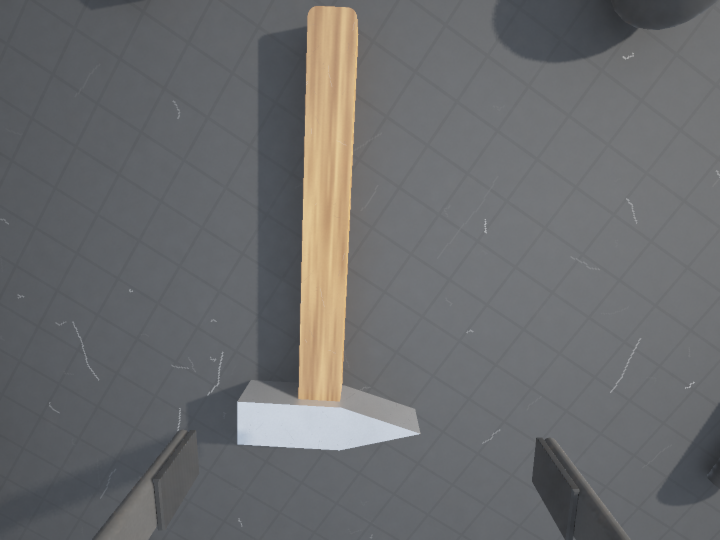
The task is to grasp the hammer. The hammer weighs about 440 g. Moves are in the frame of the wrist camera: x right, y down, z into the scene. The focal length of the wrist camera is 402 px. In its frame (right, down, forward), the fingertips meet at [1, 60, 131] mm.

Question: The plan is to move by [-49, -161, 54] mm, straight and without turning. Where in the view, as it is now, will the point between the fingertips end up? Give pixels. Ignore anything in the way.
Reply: [257, 50]

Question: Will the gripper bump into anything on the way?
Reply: No.

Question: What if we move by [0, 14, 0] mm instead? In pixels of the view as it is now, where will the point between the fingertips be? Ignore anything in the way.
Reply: [364, 498]

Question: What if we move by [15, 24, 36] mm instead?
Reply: [399, 473]
